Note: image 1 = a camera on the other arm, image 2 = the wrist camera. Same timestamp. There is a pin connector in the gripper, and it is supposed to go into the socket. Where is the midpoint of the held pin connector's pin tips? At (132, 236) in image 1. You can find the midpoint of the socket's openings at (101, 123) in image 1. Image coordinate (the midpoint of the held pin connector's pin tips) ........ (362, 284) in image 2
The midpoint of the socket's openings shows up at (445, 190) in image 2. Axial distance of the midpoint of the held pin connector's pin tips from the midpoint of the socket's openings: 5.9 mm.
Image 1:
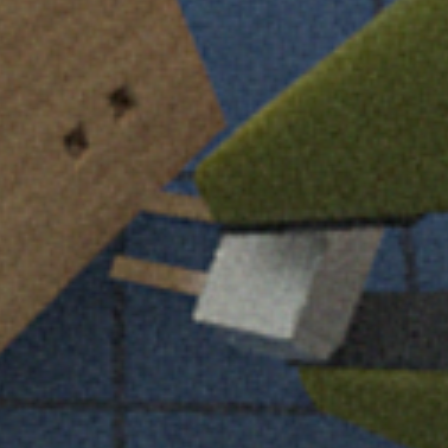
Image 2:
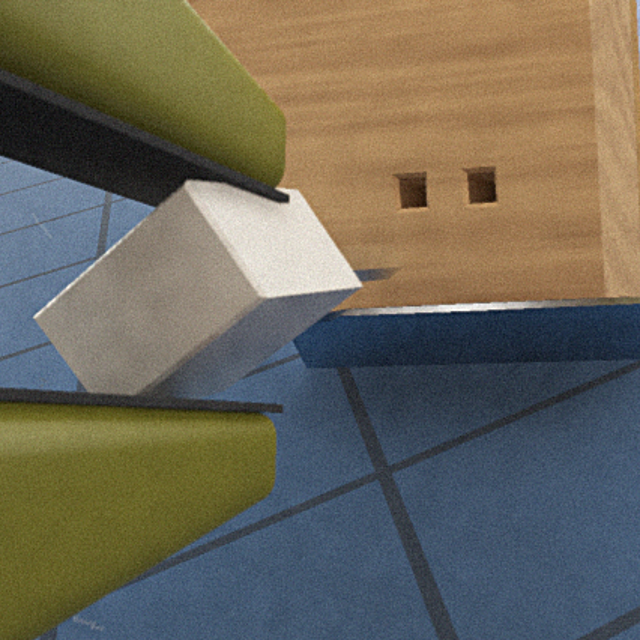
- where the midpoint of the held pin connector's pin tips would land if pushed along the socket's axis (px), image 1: (94, 231)

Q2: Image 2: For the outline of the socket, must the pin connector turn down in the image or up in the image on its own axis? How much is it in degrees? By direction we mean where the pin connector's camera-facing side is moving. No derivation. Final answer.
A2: 30 deg down

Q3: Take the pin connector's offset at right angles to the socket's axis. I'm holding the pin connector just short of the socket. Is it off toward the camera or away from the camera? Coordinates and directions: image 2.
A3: It's off away from the camera.

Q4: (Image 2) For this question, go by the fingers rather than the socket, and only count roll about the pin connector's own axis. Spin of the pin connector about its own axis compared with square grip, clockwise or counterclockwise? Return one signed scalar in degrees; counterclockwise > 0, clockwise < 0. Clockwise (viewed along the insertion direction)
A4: 32
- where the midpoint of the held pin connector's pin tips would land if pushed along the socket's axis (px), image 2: (392, 284)

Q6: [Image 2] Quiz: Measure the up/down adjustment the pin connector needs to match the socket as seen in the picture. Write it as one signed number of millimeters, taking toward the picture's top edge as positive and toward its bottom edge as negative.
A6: +10.7 mm

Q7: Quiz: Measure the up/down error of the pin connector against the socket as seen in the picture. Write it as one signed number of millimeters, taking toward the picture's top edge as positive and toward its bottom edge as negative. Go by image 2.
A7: -10.7 mm
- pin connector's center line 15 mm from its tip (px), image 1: (240, 256)

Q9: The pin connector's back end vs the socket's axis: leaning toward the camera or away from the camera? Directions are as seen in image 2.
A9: toward

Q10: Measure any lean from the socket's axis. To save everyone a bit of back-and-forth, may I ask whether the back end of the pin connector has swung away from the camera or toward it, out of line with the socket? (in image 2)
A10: Toward
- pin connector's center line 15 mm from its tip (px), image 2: (264, 294)
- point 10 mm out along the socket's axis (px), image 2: (395, 176)

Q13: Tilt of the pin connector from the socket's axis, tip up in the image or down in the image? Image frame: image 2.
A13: up

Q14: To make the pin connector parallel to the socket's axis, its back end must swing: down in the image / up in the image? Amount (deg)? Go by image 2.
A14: 4 deg up

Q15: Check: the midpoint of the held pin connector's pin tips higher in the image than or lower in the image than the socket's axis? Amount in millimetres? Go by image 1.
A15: 12.0 mm lower

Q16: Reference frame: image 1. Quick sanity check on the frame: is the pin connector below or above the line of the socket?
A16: Below
